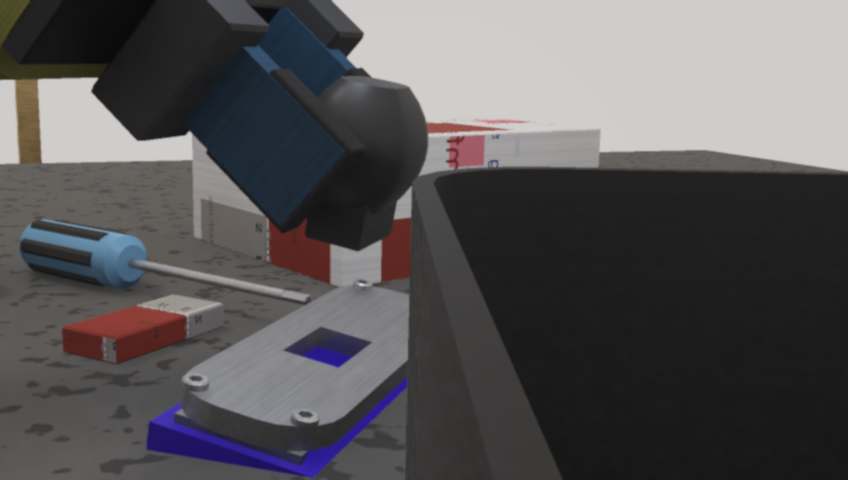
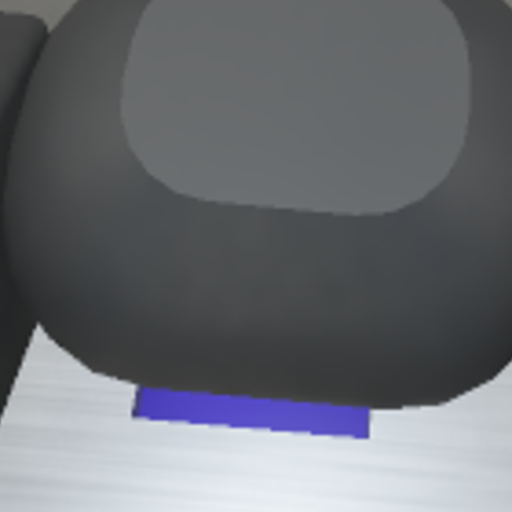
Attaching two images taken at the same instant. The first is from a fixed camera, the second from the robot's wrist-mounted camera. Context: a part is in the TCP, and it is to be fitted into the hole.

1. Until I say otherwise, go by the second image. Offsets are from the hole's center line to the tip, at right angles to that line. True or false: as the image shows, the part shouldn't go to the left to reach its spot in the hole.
False
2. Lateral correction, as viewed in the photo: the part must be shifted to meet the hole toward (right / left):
Left
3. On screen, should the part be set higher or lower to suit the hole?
lower
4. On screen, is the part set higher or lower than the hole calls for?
higher
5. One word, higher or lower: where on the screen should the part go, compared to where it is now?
lower
